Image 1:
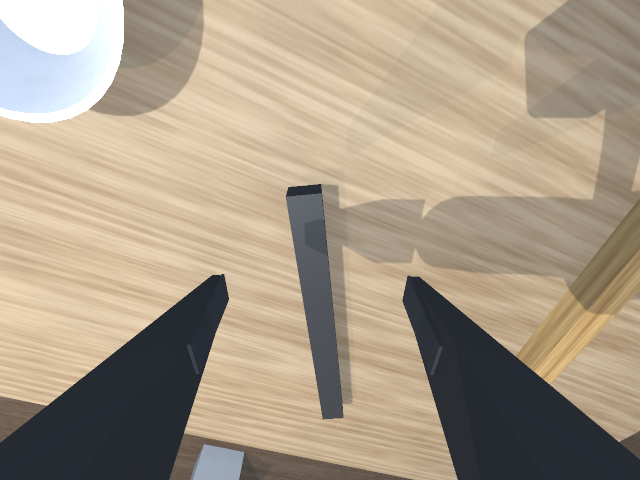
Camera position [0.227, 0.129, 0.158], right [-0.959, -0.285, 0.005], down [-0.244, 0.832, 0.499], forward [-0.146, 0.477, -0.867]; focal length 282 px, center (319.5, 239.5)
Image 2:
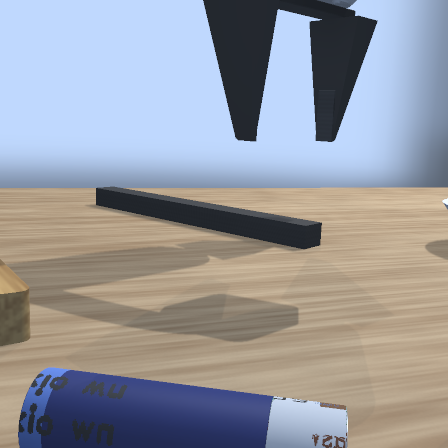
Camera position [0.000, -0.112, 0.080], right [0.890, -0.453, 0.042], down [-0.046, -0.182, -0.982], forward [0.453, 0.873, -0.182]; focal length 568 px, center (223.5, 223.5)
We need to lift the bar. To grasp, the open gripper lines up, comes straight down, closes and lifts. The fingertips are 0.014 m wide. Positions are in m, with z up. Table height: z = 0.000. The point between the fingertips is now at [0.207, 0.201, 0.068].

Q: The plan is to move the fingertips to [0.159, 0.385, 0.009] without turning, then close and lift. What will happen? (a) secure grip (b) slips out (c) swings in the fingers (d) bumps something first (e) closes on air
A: a

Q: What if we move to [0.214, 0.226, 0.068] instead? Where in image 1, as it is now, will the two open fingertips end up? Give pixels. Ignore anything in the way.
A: [203, 325] and [365, 326]

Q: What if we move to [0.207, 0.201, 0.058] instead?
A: [233, 272] and [398, 274]

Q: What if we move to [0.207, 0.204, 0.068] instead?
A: [225, 293] and [401, 294]

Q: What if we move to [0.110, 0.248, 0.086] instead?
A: [406, 429] and [555, 429]
